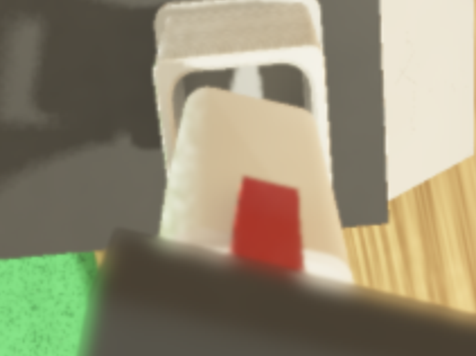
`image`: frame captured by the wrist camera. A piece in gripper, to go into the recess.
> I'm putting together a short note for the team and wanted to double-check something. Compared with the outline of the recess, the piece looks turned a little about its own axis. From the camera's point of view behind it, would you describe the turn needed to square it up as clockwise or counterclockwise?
Counterclockwise

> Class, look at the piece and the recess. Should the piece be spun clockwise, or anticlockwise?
anticlockwise

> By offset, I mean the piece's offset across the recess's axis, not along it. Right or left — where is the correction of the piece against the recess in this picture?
Right

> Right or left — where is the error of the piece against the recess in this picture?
Left

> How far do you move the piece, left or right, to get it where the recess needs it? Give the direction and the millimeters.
1 mm right
